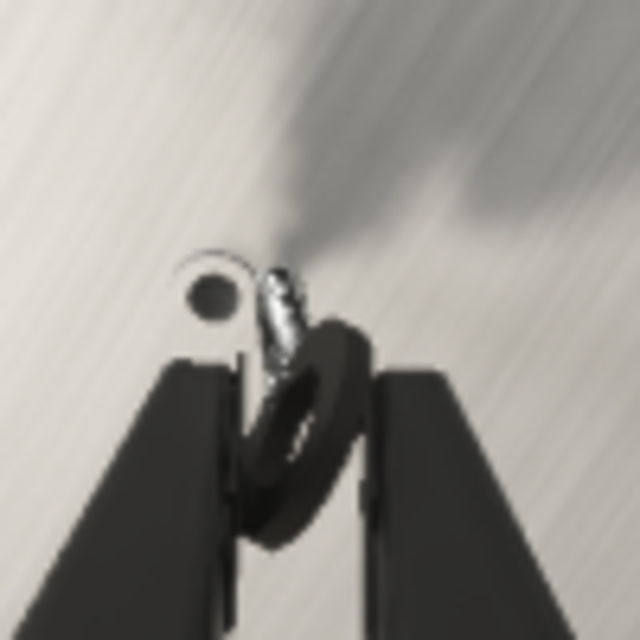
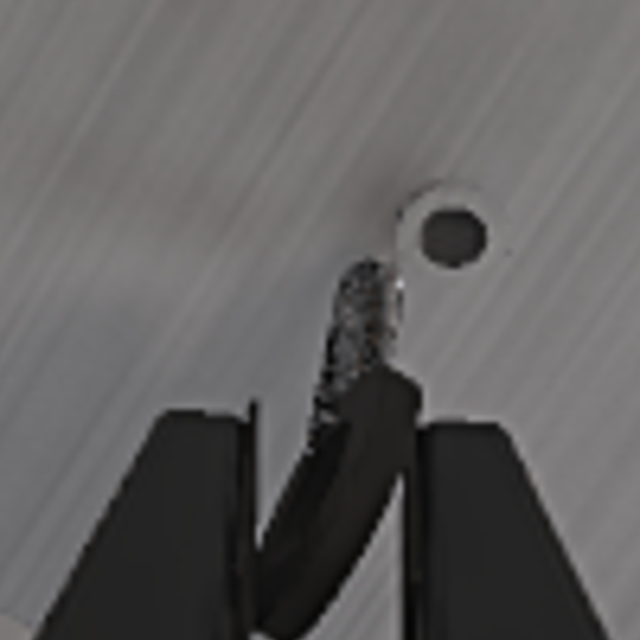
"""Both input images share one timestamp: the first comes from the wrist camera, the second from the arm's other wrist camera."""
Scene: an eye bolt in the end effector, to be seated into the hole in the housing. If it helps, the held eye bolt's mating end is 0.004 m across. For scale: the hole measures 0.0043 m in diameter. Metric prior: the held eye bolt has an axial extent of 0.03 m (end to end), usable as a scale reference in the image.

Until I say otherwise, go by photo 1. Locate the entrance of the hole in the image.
[214, 298]
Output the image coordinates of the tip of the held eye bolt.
[277, 288]
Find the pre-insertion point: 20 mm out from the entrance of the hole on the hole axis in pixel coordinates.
[199, 424]
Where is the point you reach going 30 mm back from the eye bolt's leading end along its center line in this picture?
[312, 490]
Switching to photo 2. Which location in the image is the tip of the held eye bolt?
[371, 285]
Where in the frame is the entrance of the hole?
[453, 237]
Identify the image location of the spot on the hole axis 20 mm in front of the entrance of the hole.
[461, 419]
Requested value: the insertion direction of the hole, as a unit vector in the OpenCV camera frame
[0.06, -0.36, 0.93]
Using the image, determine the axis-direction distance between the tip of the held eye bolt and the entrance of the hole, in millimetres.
2.4 mm
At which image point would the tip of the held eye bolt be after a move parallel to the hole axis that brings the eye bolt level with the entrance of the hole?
[371, 265]
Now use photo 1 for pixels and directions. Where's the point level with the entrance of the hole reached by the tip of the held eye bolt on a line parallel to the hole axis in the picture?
[278, 275]
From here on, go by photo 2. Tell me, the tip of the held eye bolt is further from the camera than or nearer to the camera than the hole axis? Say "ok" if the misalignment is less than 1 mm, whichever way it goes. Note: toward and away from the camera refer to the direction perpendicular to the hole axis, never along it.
further
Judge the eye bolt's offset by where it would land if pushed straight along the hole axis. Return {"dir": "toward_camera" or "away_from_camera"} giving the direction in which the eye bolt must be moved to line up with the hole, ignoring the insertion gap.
{"dir": "toward_camera"}
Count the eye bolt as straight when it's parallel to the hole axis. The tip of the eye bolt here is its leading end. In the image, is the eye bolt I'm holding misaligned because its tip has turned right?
Yes
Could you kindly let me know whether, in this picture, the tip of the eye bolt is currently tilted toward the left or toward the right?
The tip is tilted toward the right.
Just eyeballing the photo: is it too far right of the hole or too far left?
It's too far left.
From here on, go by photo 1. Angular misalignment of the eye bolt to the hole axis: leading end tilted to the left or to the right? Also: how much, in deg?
left, 5°
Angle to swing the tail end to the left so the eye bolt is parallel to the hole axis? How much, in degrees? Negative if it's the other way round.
5
